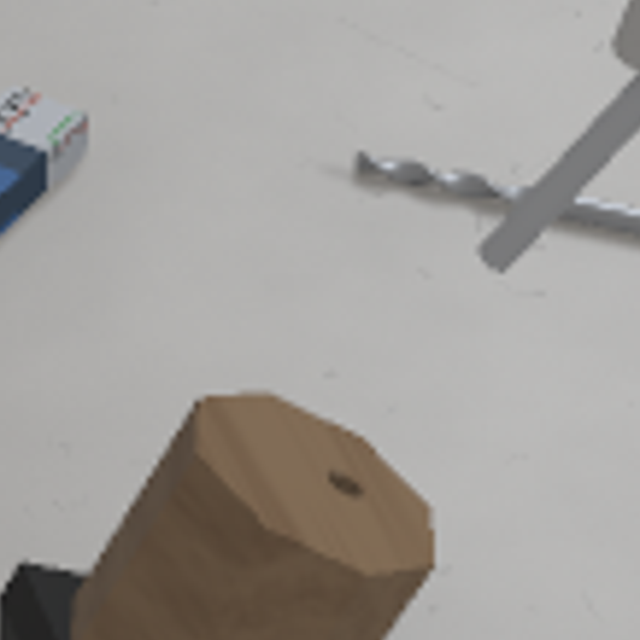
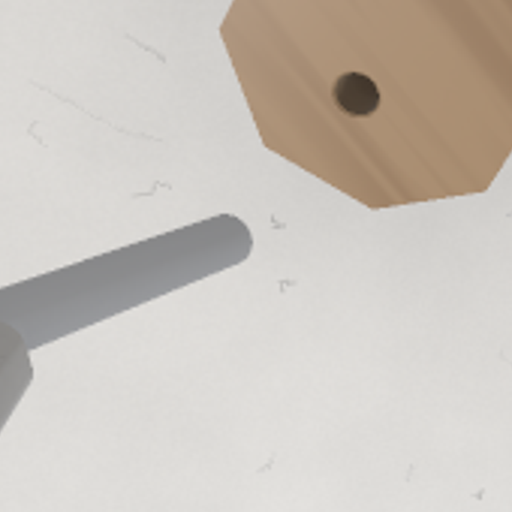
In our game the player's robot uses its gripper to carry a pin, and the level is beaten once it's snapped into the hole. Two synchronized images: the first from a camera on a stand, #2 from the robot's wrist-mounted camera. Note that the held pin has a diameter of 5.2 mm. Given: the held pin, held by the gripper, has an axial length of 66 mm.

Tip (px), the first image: (492, 259)
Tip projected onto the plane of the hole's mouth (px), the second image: (357, 103)
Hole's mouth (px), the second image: (356, 94)
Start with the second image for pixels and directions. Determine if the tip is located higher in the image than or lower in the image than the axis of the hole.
Lower
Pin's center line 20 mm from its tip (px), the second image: (98, 288)
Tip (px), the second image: (229, 238)
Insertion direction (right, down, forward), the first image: [-0.46, 0.70, 0.55]
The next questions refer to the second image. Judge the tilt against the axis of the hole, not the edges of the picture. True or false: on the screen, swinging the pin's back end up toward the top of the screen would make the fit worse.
True
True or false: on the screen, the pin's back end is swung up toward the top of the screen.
True
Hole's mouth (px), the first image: (345, 483)
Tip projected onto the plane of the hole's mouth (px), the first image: (346, 479)
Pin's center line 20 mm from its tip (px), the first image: (578, 166)
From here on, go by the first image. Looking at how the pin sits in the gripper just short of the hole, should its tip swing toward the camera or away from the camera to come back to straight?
Its tip should swing 13° toward the camera.
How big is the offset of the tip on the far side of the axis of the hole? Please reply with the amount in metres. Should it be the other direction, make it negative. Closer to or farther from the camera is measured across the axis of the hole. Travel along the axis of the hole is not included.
0.0012
